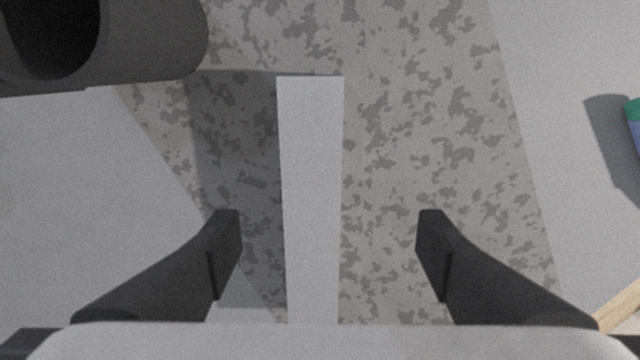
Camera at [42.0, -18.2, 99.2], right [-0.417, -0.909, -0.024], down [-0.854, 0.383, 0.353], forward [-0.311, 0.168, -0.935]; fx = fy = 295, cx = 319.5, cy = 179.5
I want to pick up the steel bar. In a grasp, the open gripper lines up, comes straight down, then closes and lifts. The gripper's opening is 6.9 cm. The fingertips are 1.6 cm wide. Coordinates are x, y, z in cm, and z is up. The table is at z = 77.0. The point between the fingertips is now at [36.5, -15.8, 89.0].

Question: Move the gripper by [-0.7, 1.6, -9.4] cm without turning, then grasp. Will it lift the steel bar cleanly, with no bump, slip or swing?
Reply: No
